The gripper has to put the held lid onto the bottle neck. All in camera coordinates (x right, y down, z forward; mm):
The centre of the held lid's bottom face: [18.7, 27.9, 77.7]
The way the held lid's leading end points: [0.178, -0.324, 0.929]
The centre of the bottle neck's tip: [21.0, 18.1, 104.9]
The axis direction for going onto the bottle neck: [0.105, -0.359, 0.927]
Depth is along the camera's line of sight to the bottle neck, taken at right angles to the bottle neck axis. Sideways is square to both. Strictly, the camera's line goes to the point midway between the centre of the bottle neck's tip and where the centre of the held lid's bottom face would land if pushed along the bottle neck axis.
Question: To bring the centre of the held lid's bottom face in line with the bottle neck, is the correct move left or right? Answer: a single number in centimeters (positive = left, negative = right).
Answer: 0.1

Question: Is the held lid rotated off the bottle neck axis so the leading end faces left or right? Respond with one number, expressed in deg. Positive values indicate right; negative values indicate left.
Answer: 3.8

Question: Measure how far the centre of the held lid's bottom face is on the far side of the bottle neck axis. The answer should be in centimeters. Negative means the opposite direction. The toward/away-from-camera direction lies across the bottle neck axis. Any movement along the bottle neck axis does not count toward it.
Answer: 0.0
